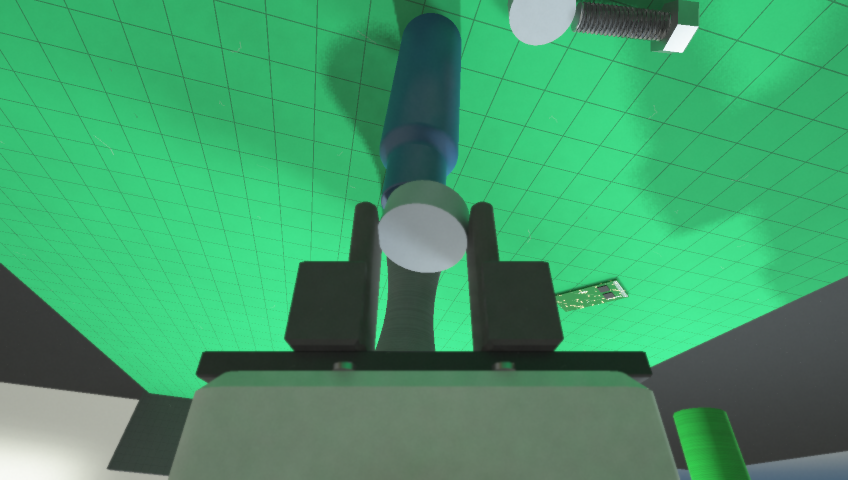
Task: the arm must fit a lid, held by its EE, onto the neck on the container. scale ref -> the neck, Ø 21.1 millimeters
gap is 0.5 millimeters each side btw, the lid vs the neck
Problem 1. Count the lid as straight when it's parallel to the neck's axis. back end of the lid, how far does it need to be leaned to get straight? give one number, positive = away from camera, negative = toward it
+11°
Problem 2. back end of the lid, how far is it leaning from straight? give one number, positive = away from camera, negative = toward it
-11°
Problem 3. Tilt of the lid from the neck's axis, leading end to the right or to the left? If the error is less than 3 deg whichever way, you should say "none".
Right
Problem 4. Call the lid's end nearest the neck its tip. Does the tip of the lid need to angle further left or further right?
Further left
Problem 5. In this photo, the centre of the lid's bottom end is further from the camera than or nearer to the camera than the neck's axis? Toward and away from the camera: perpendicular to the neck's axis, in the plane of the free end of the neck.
Nearer
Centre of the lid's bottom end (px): (427, 215)
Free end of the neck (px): (412, 205)
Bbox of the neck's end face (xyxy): [382, 183, 443, 224]
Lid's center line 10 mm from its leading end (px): (422, 236)
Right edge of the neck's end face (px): (443, 208)
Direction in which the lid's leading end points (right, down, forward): [0.14, -0.65, 0.74]
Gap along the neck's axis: 5 mm
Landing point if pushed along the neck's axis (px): (428, 204)
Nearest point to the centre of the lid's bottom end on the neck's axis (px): (411, 216)
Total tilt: 13 deg
